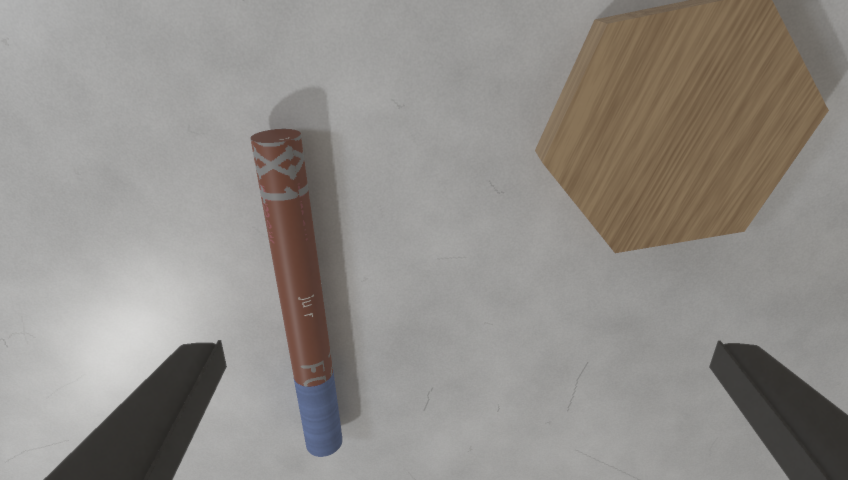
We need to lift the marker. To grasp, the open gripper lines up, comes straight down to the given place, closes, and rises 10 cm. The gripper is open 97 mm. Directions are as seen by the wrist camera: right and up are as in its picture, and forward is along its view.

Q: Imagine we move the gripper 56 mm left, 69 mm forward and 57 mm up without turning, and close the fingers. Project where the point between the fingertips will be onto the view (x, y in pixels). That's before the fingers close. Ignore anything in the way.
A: [279, 133]

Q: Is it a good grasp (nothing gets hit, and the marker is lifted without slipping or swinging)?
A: Yes.
